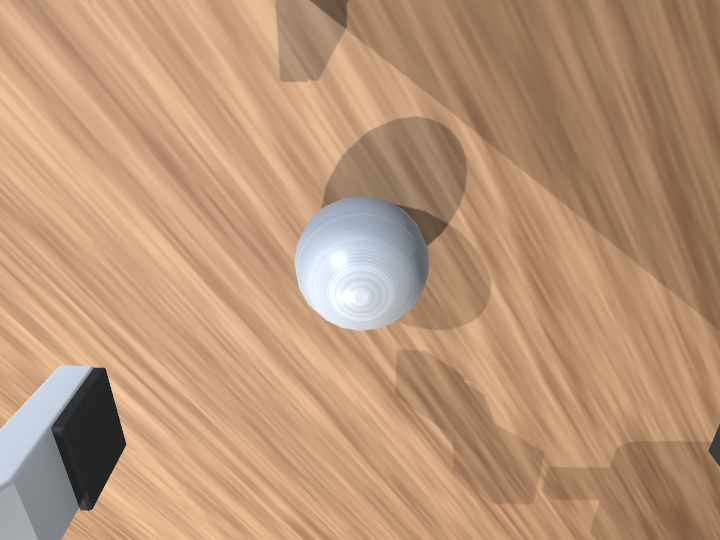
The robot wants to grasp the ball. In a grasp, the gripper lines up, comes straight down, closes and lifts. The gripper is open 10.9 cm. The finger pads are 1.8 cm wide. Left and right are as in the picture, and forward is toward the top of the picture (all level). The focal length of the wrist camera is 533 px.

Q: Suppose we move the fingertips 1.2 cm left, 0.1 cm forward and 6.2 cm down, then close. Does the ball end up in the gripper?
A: Yes

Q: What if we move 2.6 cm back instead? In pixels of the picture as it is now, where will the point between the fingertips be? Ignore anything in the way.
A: (412, 505)

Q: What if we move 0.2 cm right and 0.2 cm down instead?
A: (425, 401)
